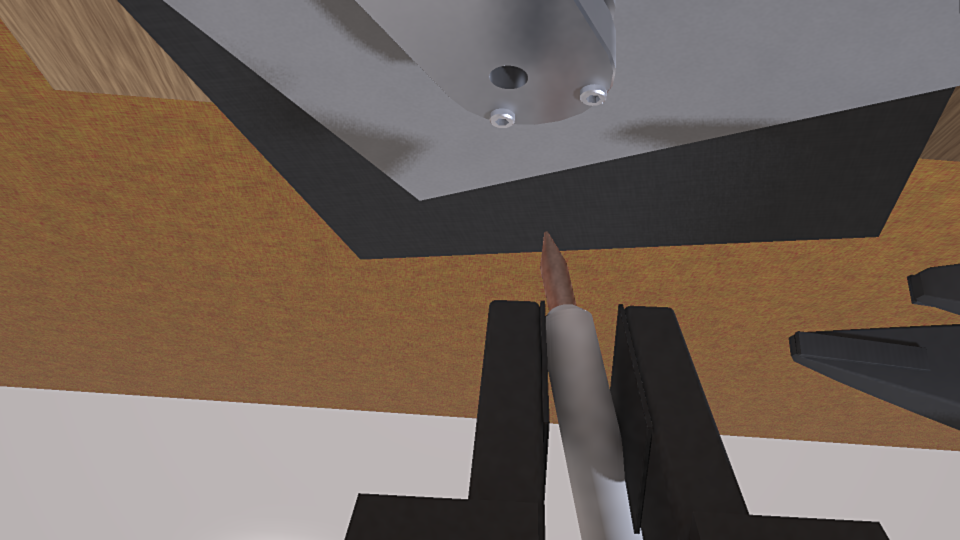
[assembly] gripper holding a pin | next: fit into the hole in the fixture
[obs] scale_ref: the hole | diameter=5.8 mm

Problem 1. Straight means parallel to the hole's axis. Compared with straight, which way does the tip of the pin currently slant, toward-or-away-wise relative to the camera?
Away from the camera

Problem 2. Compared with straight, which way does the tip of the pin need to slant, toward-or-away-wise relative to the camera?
Toward the camera

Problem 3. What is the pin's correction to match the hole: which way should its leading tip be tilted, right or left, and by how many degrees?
Right, 11 degrees

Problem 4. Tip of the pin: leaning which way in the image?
Left

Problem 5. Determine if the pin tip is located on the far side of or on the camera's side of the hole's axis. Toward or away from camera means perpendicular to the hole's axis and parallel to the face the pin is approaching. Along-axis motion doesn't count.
Far side

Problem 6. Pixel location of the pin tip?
[546, 232]

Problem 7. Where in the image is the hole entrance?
[508, 77]

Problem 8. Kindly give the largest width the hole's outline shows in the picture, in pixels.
39 px

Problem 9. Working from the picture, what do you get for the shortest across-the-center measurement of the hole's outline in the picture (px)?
23 px

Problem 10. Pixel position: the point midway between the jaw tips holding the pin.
[578, 346]

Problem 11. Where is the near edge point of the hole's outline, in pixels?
[508, 65]

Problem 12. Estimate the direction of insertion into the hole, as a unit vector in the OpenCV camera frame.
[0.06, -0.92, 0.38]

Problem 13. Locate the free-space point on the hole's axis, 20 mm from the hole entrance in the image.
[502, 198]

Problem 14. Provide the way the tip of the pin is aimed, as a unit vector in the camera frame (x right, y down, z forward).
[-0.13, -0.84, 0.53]

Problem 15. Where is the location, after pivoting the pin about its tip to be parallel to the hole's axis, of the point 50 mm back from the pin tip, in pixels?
[538, 522]
